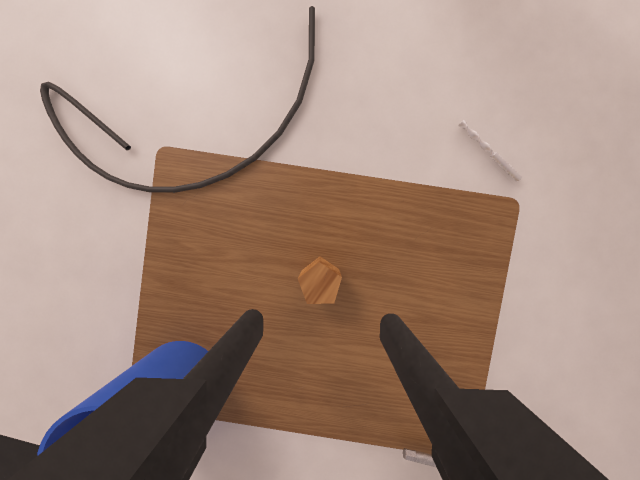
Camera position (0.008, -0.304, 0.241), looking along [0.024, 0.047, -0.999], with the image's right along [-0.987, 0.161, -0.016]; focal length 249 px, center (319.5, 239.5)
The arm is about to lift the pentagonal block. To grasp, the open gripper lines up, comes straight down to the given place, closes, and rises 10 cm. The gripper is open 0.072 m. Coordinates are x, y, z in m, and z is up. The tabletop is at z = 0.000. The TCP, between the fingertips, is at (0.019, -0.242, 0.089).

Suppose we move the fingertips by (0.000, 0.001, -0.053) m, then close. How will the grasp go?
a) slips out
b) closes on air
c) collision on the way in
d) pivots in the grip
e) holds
e

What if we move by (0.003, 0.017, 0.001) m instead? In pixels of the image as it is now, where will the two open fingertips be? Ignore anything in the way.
(263, 354) and (379, 358)

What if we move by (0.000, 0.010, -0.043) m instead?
(278, 316) and (369, 319)

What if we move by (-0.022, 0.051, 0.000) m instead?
(311, 399) and (426, 403)

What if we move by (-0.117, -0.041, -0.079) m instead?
(401, 229) and (480, 231)
